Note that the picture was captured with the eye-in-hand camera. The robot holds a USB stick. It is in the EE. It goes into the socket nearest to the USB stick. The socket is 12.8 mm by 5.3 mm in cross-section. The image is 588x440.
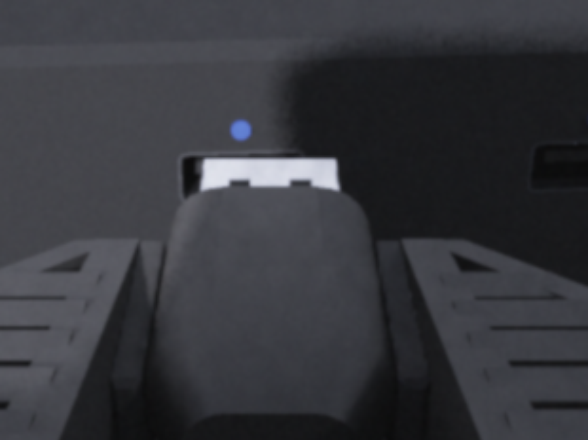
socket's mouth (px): [242, 177]
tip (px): [270, 180]
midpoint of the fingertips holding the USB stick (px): [270, 287]
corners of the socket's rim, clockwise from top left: [180, 156], [302, 152], [301, 197], [182, 201]
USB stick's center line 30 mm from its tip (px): [270, 362]
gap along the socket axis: 15 mm
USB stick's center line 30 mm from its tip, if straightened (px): [298, 365]
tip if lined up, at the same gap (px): [248, 244]
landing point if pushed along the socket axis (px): [260, 118]
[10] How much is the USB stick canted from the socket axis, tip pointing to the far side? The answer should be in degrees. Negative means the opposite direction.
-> 1
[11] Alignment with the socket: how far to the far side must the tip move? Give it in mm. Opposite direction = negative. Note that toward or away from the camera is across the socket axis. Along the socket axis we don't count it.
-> 6
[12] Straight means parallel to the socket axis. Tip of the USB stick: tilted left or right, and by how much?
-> Right by 4°
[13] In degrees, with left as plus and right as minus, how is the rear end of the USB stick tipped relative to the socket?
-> +4°
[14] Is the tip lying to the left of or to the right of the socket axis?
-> right
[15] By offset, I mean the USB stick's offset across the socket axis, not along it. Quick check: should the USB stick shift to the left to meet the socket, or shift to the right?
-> It should shift to the left.
